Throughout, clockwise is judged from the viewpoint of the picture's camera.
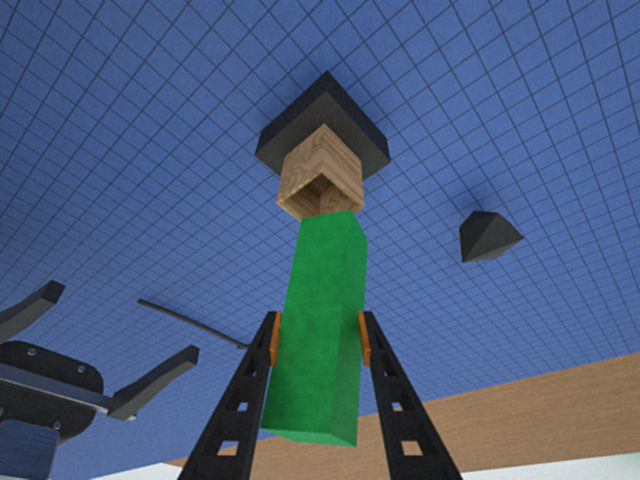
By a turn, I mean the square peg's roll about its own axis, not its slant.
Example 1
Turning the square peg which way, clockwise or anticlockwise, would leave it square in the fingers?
clockwise
